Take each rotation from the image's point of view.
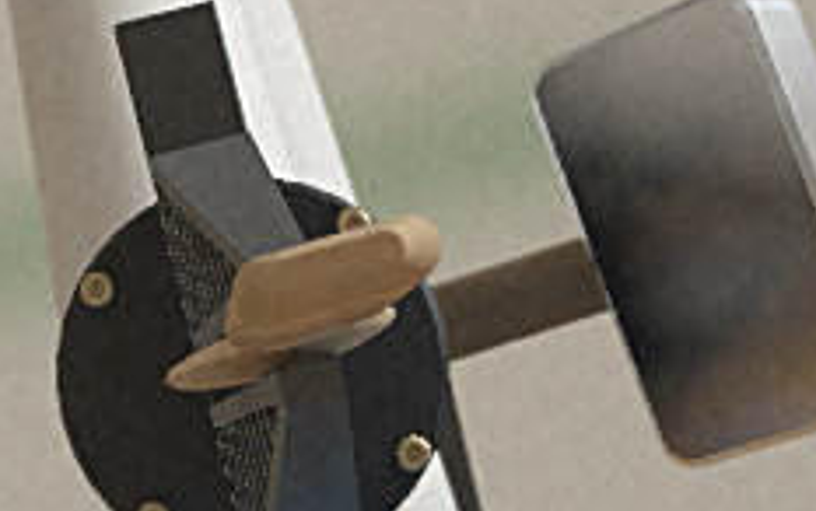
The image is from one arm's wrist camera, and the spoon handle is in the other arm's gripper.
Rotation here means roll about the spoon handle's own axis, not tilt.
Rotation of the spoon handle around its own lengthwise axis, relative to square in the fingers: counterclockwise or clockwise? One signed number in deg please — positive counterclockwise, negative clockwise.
+2
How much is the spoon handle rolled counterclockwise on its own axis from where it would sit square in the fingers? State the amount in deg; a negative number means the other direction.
+2
